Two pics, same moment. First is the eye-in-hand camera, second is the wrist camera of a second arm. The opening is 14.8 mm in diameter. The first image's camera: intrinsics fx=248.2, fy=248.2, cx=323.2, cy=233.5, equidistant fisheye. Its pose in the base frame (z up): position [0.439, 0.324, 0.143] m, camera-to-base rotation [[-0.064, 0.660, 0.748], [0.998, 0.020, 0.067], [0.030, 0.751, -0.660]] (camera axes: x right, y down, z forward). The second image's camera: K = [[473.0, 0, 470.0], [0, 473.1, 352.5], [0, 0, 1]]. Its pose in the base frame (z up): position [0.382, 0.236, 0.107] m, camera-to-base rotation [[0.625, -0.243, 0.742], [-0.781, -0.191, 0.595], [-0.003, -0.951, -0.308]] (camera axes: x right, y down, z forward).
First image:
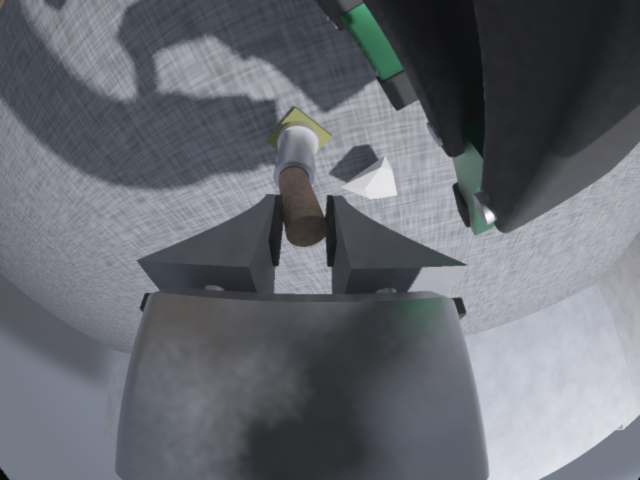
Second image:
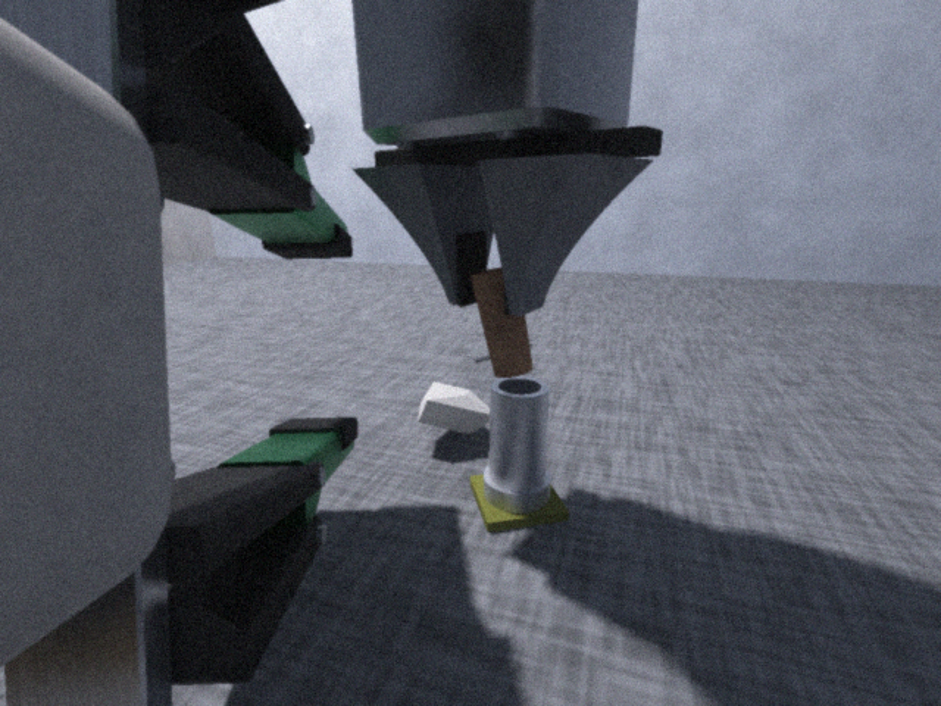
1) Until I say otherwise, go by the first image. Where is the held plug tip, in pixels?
[292, 180]
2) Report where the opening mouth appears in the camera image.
[294, 178]
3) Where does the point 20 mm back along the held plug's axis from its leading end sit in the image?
[300, 207]
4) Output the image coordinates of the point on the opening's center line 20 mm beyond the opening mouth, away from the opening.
[291, 206]
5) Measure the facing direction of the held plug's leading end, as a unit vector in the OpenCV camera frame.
[-0.24, -0.69, 0.68]
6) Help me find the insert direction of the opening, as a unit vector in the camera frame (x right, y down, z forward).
[-0.03, -0.75, 0.66]
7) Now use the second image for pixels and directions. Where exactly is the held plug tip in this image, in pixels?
[513, 371]
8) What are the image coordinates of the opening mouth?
[519, 386]
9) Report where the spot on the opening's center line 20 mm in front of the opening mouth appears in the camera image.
[521, 329]
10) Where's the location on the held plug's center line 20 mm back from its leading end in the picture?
[502, 312]
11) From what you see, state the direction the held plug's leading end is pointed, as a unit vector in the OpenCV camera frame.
[0.21, 0.95, 0.23]
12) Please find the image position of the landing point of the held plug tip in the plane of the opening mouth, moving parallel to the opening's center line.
[513, 389]
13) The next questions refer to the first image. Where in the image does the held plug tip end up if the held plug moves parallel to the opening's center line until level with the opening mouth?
[293, 171]
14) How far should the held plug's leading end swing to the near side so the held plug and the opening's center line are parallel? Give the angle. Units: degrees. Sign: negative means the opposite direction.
5
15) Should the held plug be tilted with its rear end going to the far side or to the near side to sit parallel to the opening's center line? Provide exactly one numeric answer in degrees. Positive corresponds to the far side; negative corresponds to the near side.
5
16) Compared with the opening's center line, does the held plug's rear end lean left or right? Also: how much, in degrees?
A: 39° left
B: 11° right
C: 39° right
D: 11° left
B
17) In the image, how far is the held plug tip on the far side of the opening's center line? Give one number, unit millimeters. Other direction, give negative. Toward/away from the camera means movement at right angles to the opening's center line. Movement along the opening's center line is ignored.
-4.0
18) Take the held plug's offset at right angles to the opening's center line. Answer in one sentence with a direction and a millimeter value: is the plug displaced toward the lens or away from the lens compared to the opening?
It is displaced 4.0 mm toward the lens.
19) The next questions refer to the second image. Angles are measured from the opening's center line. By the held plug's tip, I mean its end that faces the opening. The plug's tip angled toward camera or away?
toward
